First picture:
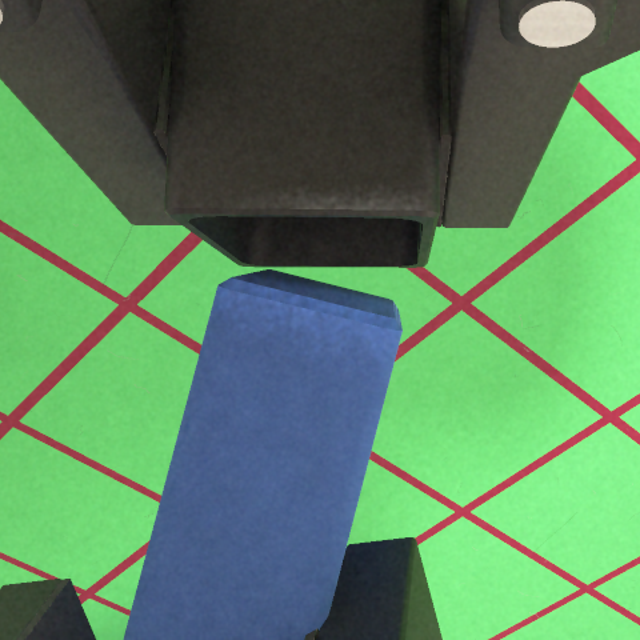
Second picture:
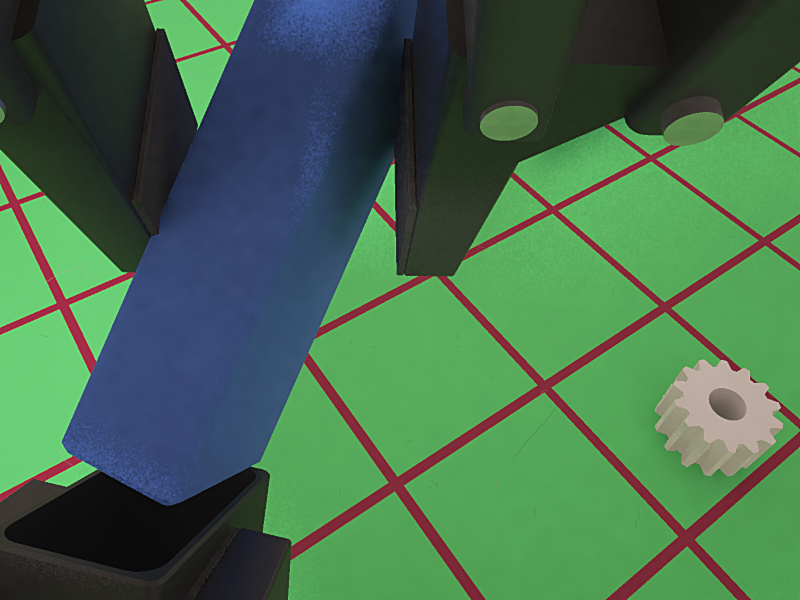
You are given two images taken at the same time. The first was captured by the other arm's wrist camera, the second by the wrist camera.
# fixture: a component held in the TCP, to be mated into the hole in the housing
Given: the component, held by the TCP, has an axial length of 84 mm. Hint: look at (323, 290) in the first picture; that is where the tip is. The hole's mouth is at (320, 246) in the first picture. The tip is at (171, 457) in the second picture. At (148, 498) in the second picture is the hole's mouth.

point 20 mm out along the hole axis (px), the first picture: (315, 458)
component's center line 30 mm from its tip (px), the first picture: (247, 579)
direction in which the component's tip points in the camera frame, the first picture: [0.25, -0.97, 0.03]
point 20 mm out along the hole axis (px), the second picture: (164, 347)
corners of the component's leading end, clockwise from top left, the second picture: (63, 450), (173, 421), (254, 463), (167, 507)
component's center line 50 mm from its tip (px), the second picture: (320, 118)
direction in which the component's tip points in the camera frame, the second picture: [-0.41, 0.91, 0.01]
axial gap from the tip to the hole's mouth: 4 mm
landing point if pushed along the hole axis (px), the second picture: (168, 484)
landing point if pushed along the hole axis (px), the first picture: (324, 253)
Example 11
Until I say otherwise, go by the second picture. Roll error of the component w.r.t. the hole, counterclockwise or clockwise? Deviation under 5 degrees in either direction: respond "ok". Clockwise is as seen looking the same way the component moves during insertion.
ok
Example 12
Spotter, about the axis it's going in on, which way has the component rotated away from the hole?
Clockwise
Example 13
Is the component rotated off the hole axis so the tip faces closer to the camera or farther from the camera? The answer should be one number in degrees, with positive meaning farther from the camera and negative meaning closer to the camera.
-1
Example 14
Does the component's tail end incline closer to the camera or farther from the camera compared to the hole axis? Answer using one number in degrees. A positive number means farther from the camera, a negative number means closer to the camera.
1
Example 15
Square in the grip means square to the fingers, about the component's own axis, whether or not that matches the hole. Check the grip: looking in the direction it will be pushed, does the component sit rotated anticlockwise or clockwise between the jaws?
It sits rotated clockwise between the jaws.
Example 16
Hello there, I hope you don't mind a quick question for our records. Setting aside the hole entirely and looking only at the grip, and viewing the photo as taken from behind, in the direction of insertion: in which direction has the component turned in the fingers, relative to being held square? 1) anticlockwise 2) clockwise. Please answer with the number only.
2
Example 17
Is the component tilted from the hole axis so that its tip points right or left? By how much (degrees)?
left, 16 degrees
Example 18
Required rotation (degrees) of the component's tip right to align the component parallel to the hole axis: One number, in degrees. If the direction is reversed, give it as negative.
16
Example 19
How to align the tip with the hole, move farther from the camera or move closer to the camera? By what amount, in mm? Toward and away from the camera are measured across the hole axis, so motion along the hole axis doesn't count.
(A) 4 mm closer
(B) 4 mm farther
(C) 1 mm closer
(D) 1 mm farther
A
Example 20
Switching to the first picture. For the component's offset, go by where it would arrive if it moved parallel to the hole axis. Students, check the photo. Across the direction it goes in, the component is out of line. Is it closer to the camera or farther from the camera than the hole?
Farther
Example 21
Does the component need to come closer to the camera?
Yes.
